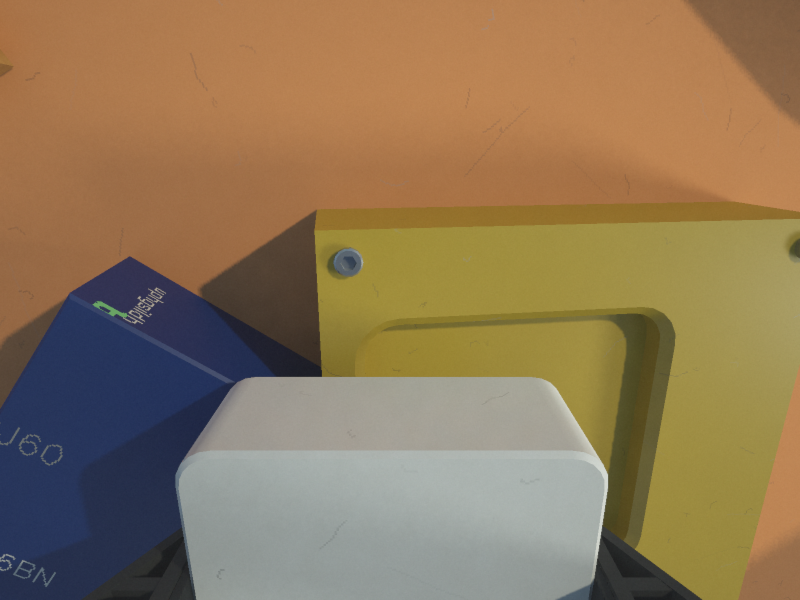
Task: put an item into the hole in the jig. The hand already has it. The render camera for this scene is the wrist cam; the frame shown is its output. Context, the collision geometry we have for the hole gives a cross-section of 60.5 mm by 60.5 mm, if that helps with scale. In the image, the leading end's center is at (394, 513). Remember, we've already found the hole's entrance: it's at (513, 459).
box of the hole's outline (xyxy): [364, 315, 671, 589]
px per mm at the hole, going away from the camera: 4.0
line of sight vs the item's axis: 41°
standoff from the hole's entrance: 8 mm
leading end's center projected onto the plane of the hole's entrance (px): (389, 487)

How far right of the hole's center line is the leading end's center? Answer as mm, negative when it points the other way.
-26

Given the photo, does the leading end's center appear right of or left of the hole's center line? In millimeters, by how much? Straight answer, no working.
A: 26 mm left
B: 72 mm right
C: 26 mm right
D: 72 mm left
A

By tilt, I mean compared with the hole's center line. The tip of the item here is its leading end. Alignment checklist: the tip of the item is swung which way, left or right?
right

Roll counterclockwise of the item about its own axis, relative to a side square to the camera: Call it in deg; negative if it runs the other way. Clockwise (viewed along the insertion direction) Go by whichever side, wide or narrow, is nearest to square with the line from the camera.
1
